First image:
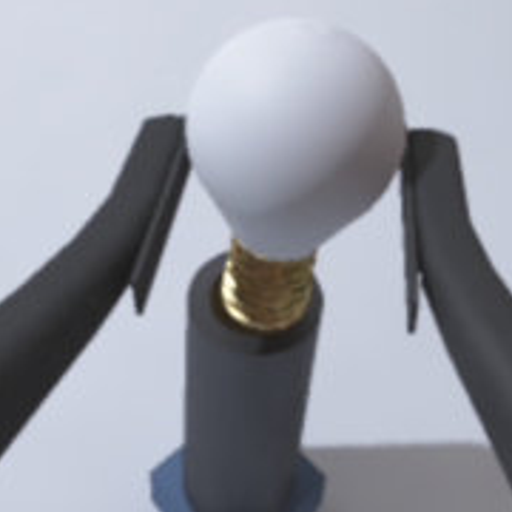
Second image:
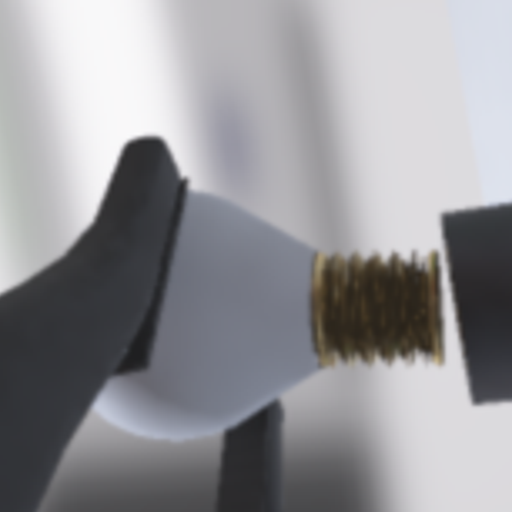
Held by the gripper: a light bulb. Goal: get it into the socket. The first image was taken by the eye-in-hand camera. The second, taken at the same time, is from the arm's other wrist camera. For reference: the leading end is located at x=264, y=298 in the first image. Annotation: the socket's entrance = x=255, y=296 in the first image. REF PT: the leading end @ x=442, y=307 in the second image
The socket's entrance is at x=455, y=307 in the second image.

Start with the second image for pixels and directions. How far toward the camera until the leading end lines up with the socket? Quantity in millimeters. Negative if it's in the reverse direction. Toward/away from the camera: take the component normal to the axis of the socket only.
-2

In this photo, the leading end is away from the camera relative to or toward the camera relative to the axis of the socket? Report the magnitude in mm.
toward, 2 mm

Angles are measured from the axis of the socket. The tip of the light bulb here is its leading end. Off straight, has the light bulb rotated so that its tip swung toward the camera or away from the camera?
Toward the camera

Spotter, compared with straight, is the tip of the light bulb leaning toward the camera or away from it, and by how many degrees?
Toward the camera, 2°

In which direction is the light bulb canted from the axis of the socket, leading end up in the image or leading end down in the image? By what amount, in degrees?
down, 6°

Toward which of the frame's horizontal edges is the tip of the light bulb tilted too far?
Toward the bottom edge

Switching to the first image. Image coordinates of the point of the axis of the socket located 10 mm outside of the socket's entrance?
x=260, y=251

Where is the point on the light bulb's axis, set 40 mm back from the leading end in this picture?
x=306, y=76

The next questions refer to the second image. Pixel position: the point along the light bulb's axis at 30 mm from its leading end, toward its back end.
x=192, y=311

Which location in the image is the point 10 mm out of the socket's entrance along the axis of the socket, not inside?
x=369, y=318

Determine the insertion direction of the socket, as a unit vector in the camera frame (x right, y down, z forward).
[0.96, -0.16, -0.22]

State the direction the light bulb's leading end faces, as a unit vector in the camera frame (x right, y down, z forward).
[0.96, -0.05, -0.27]

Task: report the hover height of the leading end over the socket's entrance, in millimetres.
2 mm

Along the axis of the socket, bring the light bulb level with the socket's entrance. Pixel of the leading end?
x=455, y=305

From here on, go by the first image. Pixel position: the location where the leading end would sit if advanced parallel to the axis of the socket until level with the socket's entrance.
x=263, y=304

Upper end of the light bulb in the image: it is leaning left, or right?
right

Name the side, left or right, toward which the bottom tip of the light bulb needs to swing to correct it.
right
